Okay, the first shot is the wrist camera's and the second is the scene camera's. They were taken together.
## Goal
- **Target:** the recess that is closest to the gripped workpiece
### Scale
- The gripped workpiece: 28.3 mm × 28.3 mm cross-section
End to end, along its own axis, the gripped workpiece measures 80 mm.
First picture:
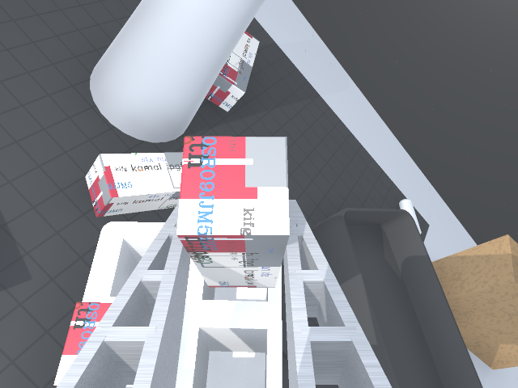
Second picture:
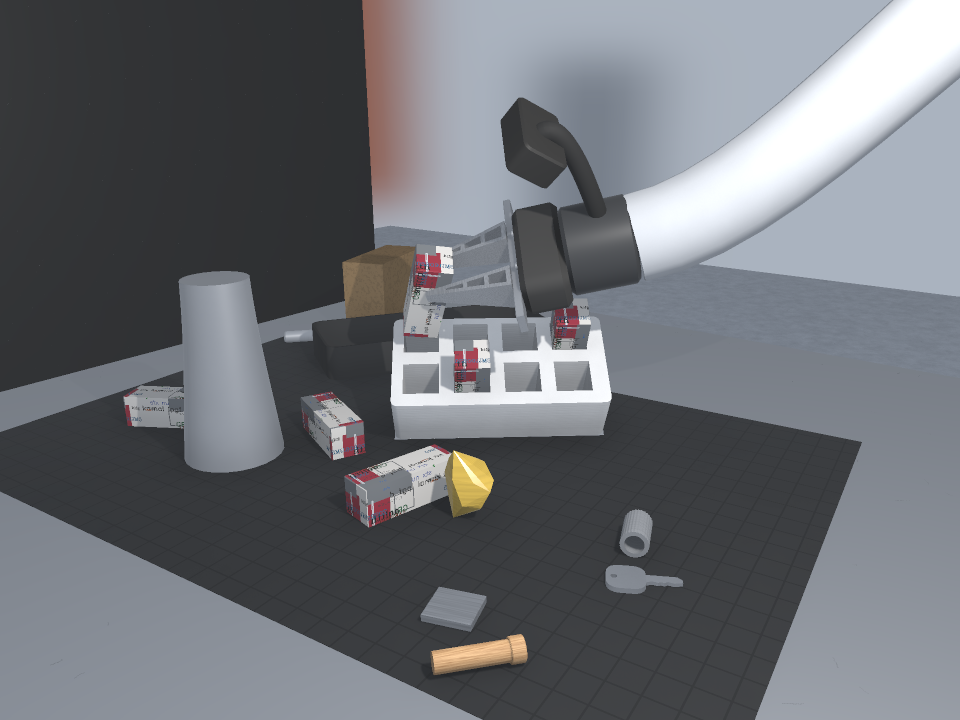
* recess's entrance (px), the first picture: (236, 269)
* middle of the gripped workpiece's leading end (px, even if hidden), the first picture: (242, 255)
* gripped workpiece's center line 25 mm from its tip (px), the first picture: (240, 240)
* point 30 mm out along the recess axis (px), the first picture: (233, 241)
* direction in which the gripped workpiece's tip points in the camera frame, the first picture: [-0.01, 0.38, 0.93]
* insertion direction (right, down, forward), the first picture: [0.00, 0.55, 0.84]
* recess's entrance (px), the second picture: (421, 338)
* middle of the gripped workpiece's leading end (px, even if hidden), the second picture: (420, 324)
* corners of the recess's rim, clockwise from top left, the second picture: (404, 325), (438, 324), (438, 352), (403, 352)
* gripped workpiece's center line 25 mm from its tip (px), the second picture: (424, 305)
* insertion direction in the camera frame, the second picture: [-0.02, 0.59, 0.81]
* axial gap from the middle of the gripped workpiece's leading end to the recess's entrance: 15.1 mm
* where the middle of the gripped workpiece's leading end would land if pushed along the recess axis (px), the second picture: (420, 335)
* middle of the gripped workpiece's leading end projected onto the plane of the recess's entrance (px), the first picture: (243, 268)
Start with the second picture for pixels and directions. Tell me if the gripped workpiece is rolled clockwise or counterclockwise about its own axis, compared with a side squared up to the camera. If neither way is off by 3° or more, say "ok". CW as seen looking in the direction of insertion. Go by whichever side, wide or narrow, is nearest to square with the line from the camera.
counterclockwise
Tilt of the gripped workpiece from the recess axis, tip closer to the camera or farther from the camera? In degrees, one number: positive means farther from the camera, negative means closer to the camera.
0
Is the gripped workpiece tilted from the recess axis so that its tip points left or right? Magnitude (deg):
11° left
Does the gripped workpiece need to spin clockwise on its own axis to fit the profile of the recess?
yes
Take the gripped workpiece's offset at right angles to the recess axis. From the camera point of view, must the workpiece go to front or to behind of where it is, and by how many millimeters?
To front, 3.3 mm
